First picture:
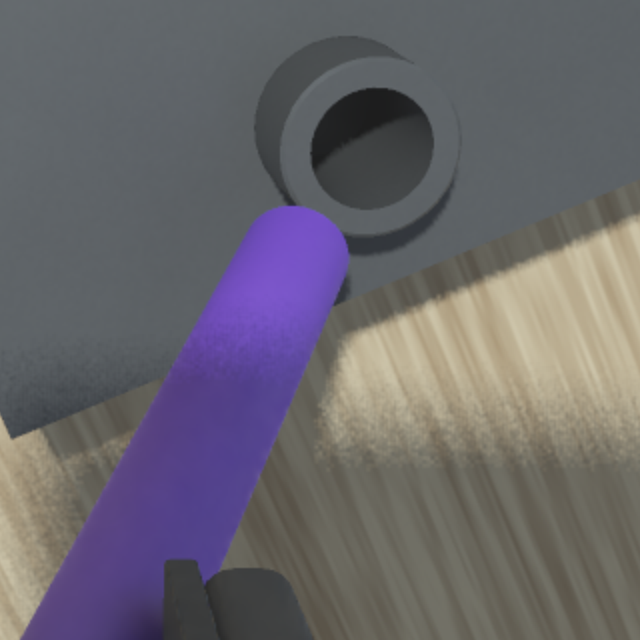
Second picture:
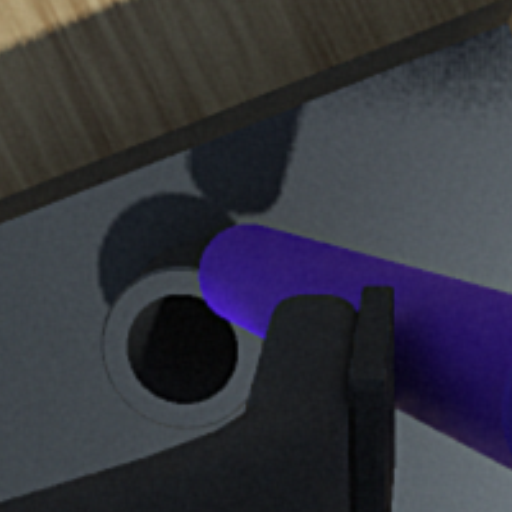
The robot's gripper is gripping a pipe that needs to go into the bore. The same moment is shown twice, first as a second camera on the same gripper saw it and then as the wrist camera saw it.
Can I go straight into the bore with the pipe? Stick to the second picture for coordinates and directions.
Not yet. Tilt the pipe's rear end 25 degrees left and 10 degrees toward the bottom of the picture, pivoting on its tip. Shift the pipe 7.8 mm left and 9.3 mm toward the bottom of the picture. Then slide it straight in.
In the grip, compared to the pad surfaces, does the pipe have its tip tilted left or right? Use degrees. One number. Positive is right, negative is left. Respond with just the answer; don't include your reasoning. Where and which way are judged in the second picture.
-20
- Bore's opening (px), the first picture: (372, 149)
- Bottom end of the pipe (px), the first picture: (295, 254)
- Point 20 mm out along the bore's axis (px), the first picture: (438, 204)
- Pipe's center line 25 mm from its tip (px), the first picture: (232, 382)
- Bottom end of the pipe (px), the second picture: (247, 273)
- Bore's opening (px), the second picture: (182, 349)
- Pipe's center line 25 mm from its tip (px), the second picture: (311, 298)
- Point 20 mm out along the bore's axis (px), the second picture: (130, 416)
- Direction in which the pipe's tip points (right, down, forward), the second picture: [-0.35, 0.06, 0.94]
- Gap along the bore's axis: 3.2 mm
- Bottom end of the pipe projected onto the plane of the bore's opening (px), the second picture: (253, 264)
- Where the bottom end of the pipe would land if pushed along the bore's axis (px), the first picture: (287, 244)
